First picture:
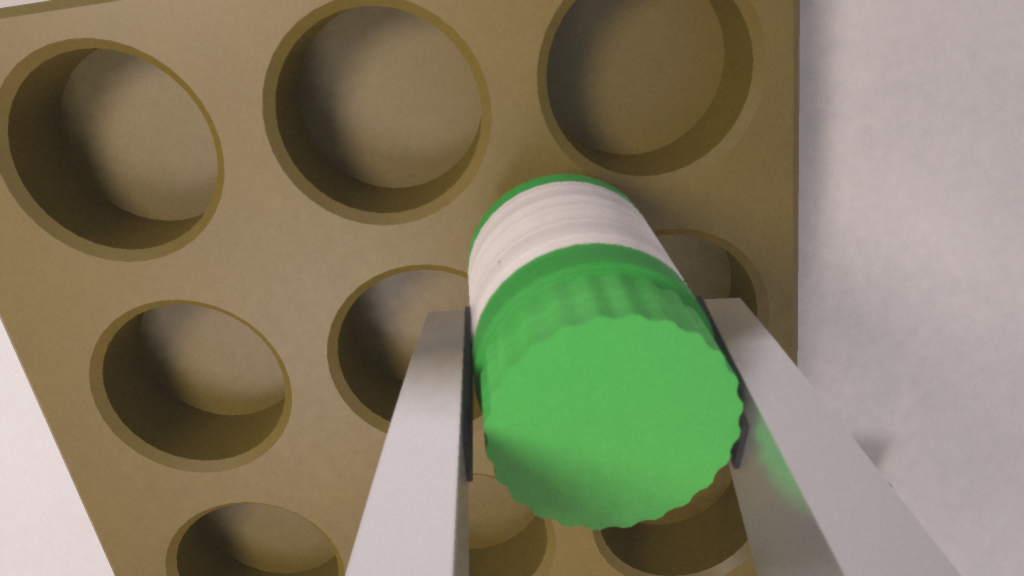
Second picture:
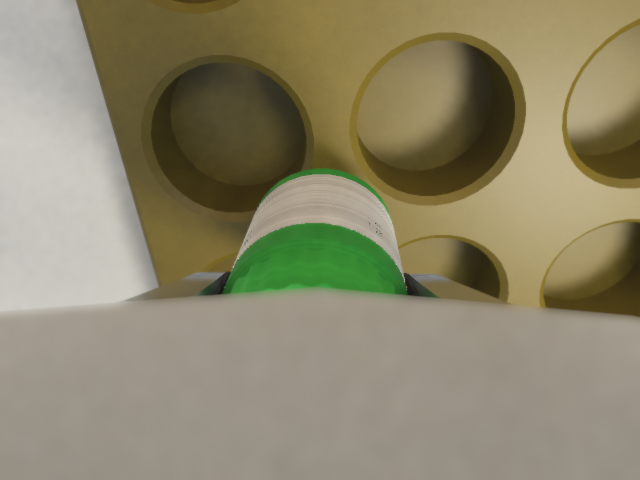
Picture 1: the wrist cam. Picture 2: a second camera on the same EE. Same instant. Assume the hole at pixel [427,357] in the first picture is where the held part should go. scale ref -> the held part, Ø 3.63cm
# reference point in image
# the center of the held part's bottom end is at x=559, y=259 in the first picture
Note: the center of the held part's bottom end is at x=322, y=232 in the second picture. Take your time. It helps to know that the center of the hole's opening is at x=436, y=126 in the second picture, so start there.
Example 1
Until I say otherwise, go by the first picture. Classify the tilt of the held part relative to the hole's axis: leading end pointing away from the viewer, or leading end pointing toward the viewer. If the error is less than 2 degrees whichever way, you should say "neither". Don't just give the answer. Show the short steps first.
If it were straight, the held part would be seen about 21° from end-on
It's seen about 25° from end-on
Its tail end leans 25 - 21 = 4° away from the viewer, so its leading end points toward the viewer
Final answer: Toward
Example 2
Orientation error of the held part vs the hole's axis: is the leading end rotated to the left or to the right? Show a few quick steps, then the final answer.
Leading end at x=559, y=259
50 mm back along its center line: x=605, y=402
If it were straight, that would be at x=589, y=386
The difference has a component of 16.6 px to the right
At about 7.19 px/mm, that's 16.6 / 7.19 = 2.3 mm
Its tail end leans asin(2.3 / 50) = 3° that way, so its leading end points to the left
Final answer: Left
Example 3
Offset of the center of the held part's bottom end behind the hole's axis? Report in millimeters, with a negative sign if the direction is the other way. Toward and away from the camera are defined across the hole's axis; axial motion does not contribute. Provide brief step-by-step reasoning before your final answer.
The first picture: leading end at x=559, y=259, hole at x=427, y=357
The second picture: leading end at x=322, y=232, hole at x=436, y=126
Let g be the gap along the axis, d the offset away from the first picture's camera, and s the offset to the right in the first picture
s ≈ 27.6 mm
In the first picture it looks -23.1 mm out along the axis: 0.47 g + 0.87 d - 0.15 s = -23.1
In the second picture it looks 4.8 mm out along the axis: 0.34 g - 0.69 d - 0.63 s = 4.8
Solving: g = 10.0 mm, d = -27.2 mm
Final answer: -27.2
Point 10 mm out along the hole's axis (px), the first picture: x=424, y=380
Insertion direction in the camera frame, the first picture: [-0.03, -0.39, 0.92]
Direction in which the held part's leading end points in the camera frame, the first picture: [-0.07, -0.44, 0.90]
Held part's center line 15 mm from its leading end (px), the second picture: x=320, y=259
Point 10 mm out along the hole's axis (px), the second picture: x=445, y=137
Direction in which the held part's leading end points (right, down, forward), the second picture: [0.04, -0.42, 0.90]
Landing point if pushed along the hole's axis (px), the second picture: x=322, y=216
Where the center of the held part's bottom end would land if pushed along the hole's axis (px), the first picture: x=555, y=242
